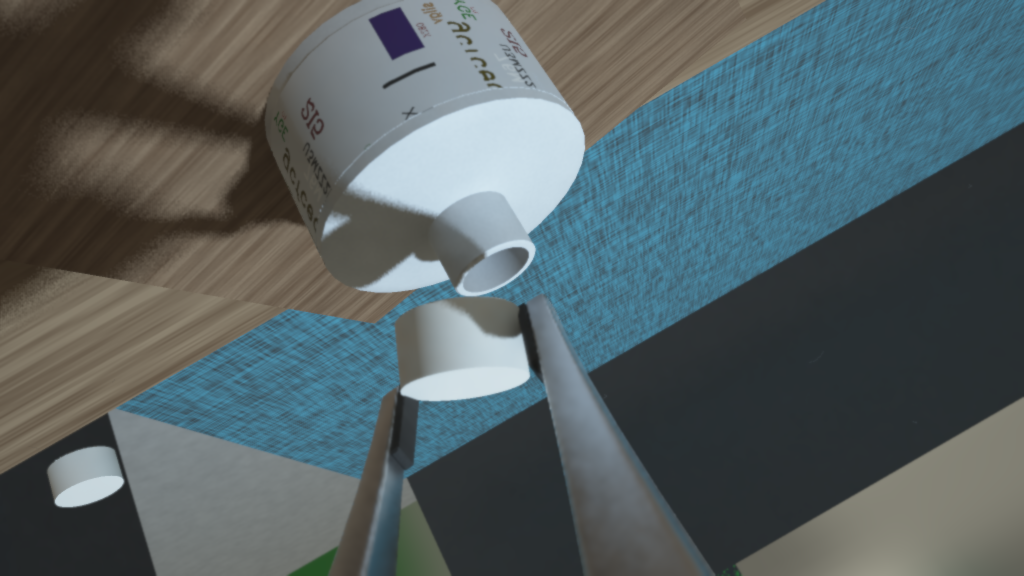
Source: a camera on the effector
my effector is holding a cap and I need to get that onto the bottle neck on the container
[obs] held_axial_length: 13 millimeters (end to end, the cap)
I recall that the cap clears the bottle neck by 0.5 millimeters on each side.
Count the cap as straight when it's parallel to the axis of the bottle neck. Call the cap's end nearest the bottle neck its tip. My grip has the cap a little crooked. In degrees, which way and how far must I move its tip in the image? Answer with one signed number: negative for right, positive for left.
20°

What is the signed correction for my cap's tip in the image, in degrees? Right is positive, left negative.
-20°

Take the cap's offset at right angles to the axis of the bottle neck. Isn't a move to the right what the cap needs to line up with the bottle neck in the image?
Yes

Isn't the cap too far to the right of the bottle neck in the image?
No

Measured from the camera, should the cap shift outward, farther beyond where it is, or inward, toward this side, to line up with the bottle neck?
Outward

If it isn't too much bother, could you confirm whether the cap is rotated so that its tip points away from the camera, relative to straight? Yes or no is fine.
No

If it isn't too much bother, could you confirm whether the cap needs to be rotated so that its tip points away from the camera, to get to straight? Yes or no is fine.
Yes
